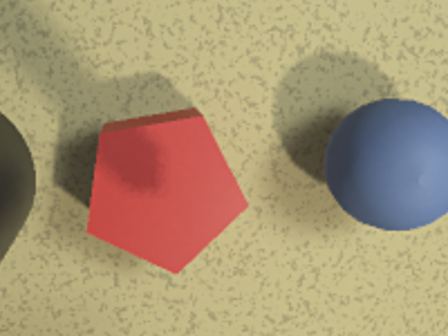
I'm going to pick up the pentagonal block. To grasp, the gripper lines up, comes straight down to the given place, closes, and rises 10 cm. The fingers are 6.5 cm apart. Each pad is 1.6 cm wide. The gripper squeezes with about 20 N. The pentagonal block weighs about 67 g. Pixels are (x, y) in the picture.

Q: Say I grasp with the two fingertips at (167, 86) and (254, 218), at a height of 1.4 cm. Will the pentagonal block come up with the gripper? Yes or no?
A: Yes
